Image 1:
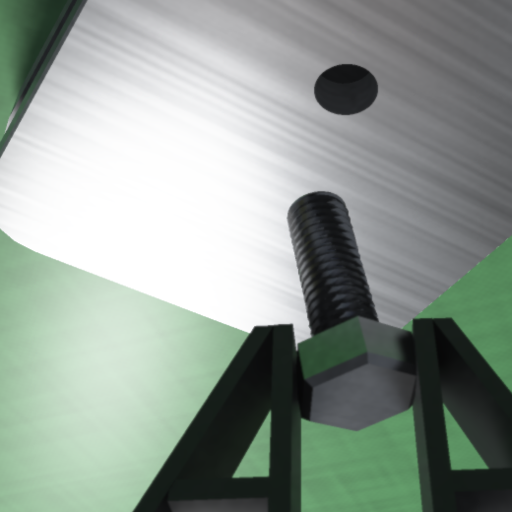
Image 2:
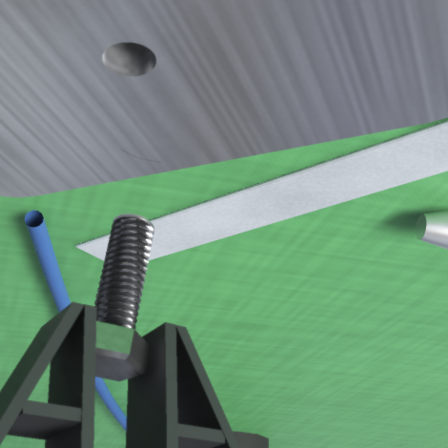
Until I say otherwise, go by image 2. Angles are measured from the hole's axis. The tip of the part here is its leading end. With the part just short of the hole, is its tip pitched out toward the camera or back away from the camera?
Back away from the camera
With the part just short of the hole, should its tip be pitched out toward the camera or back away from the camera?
Out toward the camera
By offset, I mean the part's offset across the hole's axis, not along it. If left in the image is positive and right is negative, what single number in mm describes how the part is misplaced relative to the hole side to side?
-1.6 mm
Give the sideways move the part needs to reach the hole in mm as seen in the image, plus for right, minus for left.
-1.6 mm
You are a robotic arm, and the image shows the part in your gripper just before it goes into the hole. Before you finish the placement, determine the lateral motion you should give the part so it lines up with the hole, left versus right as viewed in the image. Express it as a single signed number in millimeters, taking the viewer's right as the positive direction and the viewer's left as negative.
-1.6 mm
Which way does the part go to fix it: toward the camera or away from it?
Toward the camera, 4.5 mm.
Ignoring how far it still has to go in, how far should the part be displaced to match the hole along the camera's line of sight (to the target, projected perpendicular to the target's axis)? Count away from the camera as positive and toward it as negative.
-4.5 mm
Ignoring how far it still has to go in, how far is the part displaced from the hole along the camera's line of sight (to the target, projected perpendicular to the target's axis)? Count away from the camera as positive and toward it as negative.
+4.5 mm
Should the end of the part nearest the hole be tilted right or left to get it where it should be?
left
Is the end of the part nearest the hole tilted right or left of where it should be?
right
